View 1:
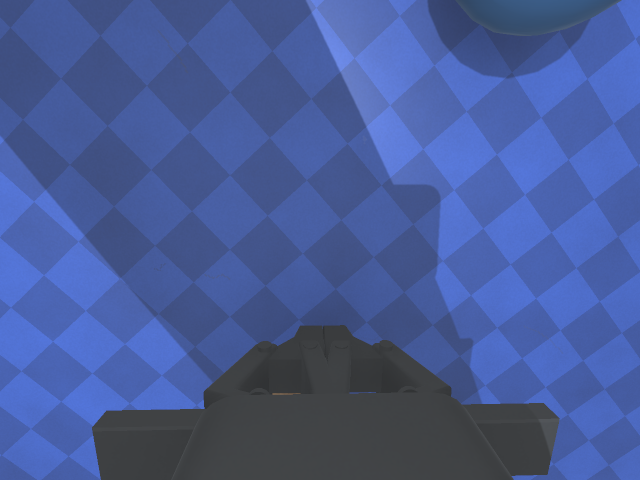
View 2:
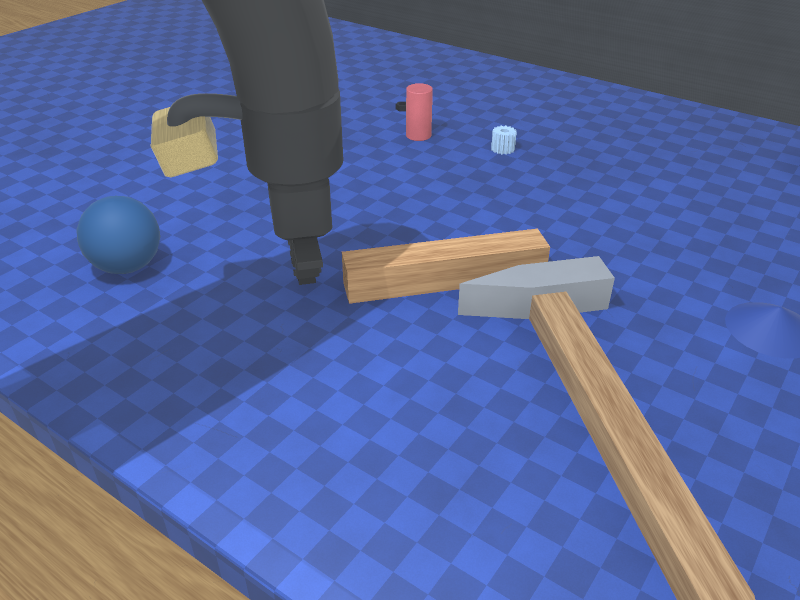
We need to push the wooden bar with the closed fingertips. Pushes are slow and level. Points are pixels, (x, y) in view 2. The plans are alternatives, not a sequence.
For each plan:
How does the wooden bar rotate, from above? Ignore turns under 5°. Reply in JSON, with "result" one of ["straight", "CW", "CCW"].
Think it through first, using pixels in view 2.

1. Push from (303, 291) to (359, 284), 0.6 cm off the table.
Center of mass: (445, 265)
The line of the push goes through the center of mass.
That leaves almost no lever to turn it.
Answer: {"result": "straight"}

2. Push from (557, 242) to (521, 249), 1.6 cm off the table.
Center of mass: (445, 265)
Looking along the push, its line passes 0.1 cm left of the center of mass.
That leaves almost no lever to turn it.
Answer: {"result": "straight"}
